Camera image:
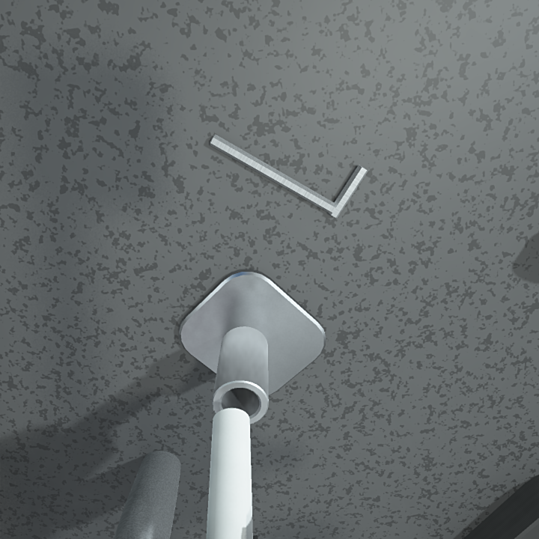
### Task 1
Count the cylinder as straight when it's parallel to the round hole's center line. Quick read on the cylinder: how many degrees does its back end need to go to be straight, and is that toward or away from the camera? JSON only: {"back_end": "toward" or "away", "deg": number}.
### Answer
{"back_end": "toward", "deg": 9}

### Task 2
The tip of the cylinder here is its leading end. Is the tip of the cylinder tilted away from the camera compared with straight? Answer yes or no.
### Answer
no

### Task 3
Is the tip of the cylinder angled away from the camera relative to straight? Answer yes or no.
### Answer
no

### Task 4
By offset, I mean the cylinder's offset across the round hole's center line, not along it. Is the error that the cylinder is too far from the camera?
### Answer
Yes

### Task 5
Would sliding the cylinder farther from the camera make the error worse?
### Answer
Yes

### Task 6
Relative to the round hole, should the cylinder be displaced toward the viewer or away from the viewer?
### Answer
Toward the viewer

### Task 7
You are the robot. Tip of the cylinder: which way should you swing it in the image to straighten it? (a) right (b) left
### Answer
a

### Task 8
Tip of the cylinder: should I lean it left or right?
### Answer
Right.

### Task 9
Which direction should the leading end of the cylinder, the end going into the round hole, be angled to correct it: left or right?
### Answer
right

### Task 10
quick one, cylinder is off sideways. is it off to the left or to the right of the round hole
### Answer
to the left

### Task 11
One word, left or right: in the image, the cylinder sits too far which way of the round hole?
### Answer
left

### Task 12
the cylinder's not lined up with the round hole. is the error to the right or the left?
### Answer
to the left
